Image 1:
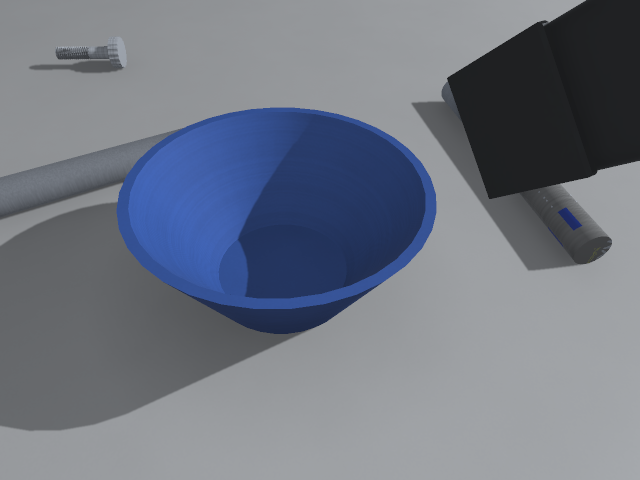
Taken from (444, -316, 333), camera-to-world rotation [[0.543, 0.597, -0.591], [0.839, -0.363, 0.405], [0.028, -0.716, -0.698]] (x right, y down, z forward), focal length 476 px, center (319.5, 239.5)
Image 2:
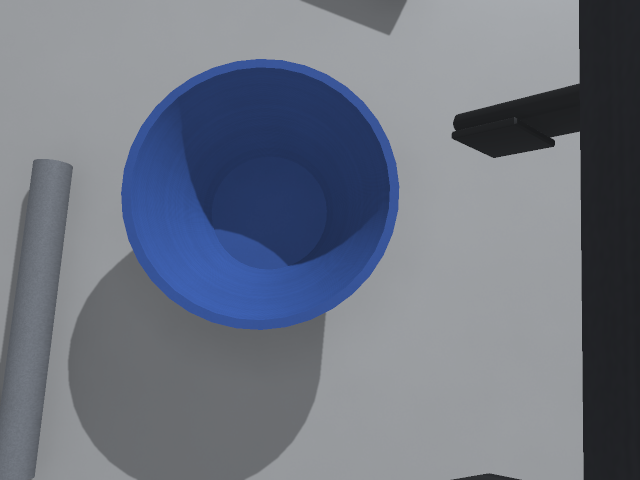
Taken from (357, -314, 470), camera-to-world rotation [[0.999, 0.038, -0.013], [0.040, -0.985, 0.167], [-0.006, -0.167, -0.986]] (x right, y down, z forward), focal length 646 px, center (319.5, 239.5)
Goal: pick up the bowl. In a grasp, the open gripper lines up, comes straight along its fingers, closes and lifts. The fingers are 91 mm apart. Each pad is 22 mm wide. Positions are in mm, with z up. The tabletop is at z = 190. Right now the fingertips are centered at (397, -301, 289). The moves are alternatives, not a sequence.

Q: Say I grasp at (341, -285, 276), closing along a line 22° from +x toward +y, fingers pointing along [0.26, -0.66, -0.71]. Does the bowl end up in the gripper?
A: No

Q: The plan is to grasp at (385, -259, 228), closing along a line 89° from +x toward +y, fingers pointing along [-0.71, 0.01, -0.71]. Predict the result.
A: It slips out as the fingers close.
